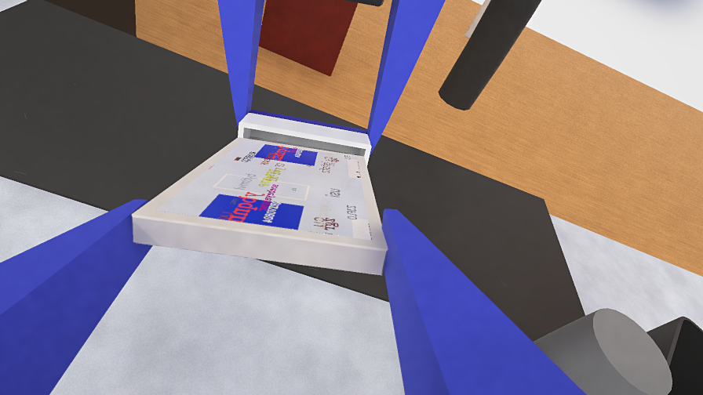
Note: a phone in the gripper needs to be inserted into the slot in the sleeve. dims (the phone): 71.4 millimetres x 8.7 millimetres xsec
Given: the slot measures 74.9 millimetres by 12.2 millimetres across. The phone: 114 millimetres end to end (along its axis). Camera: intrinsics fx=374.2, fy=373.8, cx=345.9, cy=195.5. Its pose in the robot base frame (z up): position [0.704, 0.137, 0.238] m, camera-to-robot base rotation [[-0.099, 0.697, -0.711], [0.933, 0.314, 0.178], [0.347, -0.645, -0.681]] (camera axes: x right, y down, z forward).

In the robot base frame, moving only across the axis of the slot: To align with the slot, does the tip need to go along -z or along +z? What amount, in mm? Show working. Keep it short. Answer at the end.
Move right ≈ 1.1 mm, along [-0.04, 1.00, 0.09]
Move to the far side ≈ 1.9 mm, along [0.36, 0.10, -0.93]
z: 1.1 × 0.09 + 1.9 × -0.93 = -1.7 mm
Answer: -z, 1.7 mm
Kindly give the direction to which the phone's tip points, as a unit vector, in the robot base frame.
[-0.90, 0.05, -0.43]
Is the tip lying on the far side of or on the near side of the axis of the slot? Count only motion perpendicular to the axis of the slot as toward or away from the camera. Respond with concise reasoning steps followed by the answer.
Tip at [301, 154], slot at [304, 147]
Gap along the axis ≈ 18.6 mm
Pushed straight in, it lands at [303, 144]
Its miss has a component of 2.9 px to the near side
Scale that way ≈ 1.56 px/mm
Offset = 2.9 / 1.56 = 1.9 mm
Answer: near side
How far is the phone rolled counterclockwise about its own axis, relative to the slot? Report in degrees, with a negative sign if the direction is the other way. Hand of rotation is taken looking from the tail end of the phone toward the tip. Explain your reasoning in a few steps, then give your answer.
Across its tip, its midline runs from [238, 144] to [362, 163]
Matched to the slot, that would run from [239, 142] to [361, 165]
So it's rolled about 2° counterclockwise
Answer: 2
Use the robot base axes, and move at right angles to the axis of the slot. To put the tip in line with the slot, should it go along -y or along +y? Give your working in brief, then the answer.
Move right ≈ 1.1 mm, along [-0.04, 1.00, 0.09]
Move to the far side ≈ 1.9 mm, along [0.36, 0.10, -0.93]
y: 1.1 × 1.0 + 1.9 × 0.1 = 1.3 mm
Answer: +y
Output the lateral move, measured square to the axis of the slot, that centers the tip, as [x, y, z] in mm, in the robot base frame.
[0.6, 1.3, -1.6]
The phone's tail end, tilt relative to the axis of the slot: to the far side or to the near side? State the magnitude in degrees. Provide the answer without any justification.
near side, 5°
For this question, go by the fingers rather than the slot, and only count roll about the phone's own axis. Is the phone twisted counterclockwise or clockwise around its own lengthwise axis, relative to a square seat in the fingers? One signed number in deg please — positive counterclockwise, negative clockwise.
-6
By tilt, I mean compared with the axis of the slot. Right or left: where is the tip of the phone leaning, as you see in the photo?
right
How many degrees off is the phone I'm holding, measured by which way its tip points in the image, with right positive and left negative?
2°
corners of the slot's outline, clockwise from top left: [243, 127], [365, 149], [361, 167], [242, 146]
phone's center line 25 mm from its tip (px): [296, 165]
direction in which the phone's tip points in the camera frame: [-0.02, -0.33, 0.94]
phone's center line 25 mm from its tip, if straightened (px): [297, 169]
